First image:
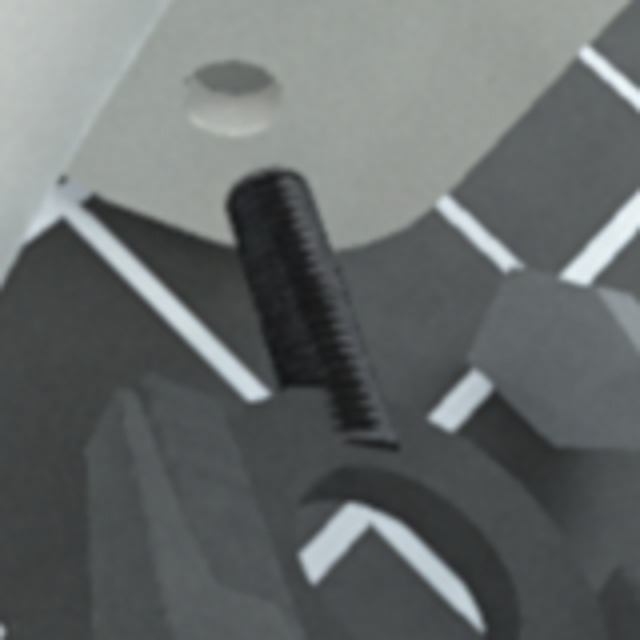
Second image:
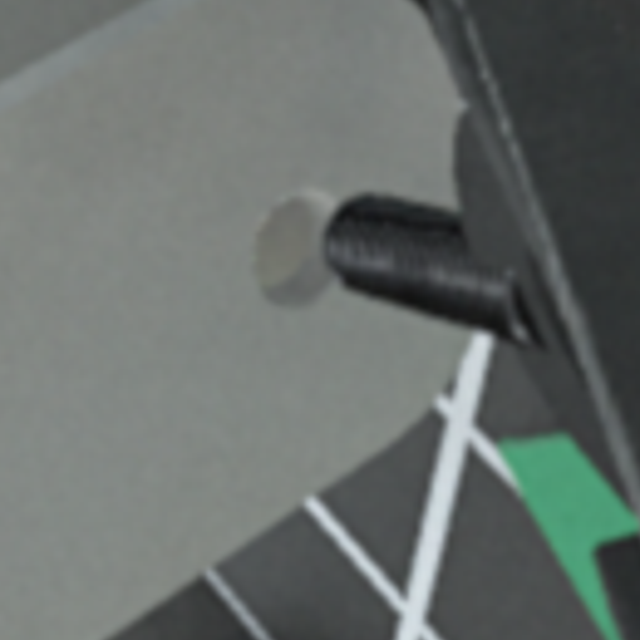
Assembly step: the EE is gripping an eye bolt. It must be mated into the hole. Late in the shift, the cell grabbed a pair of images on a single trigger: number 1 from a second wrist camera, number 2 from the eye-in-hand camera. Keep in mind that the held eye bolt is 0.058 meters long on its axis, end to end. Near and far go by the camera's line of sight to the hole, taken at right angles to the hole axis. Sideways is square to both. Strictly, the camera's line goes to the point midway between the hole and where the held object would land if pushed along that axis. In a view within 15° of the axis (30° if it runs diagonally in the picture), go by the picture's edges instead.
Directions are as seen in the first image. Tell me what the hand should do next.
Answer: Tilt the eye bolt's tail end 15° to the left, pivoting on its leading end. Move the eye bolt 3.4 mm to the left and 1.5 mm toward the viewer. Then slide it straight in.
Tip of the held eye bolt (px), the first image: [266, 195]
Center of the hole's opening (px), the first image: [232, 98]
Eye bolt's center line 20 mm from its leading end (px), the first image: [322, 368]
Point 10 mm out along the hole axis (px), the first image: [228, 177]
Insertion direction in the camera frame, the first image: [0.15, -0.72, 0.68]
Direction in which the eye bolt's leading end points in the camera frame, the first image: [-0.10, -0.69, 0.71]
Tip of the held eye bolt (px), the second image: [366, 242]
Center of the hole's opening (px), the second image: [302, 249]
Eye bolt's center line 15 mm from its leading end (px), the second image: [456, 267]
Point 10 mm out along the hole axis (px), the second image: [377, 281]
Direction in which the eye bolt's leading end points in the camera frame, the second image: [-0.28, 0.05, 0.96]
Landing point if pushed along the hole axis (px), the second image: [287, 210]
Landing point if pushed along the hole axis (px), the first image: [269, 111]
